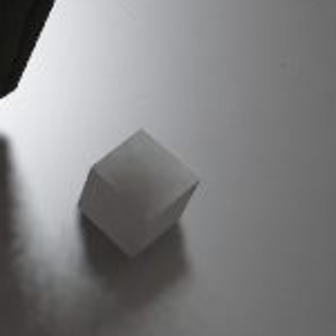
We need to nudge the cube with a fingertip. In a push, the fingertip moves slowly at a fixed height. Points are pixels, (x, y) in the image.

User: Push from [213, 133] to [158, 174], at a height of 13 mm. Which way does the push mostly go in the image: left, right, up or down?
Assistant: left

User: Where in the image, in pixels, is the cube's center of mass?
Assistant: [136, 193]

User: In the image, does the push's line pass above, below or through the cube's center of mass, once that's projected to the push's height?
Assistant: Through it

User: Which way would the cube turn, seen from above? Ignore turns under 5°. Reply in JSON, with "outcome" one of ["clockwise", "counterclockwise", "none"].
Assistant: {"outcome": "none"}
